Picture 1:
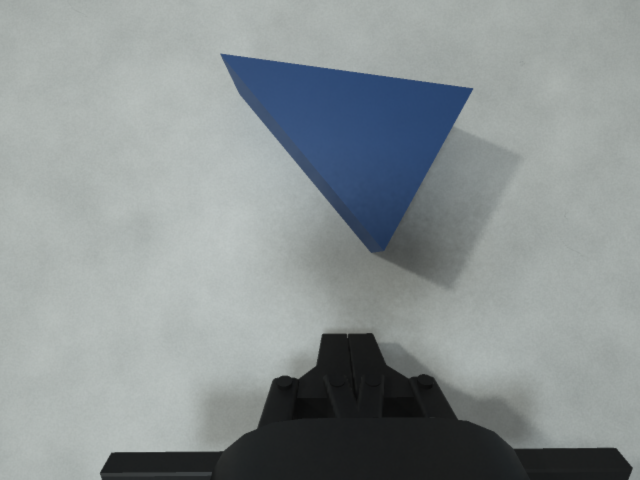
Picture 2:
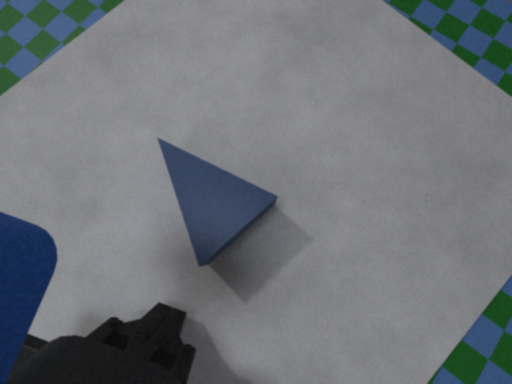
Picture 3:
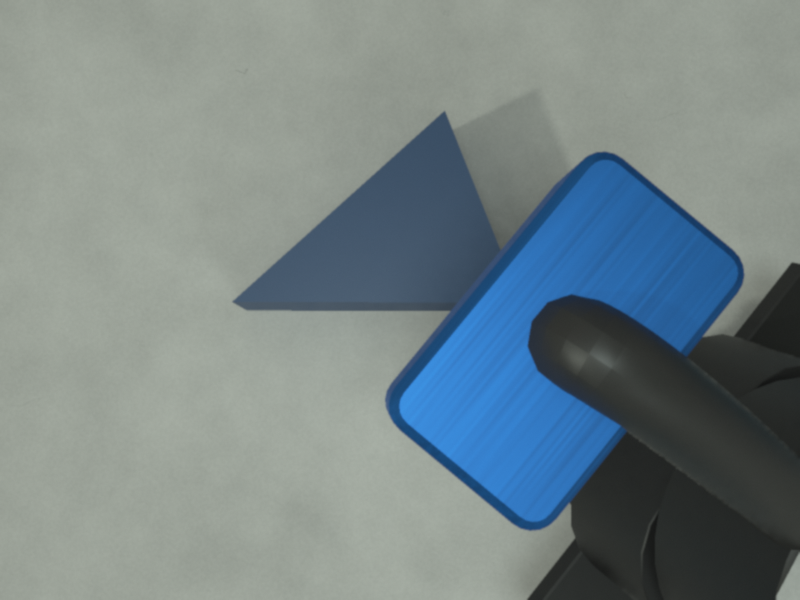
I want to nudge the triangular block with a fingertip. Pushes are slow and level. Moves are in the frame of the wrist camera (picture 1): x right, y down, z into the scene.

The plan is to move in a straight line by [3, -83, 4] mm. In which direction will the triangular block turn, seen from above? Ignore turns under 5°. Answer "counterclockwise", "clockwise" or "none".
counterclockwise

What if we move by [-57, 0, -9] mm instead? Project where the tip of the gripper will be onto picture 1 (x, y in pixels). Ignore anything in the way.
[180, 357]
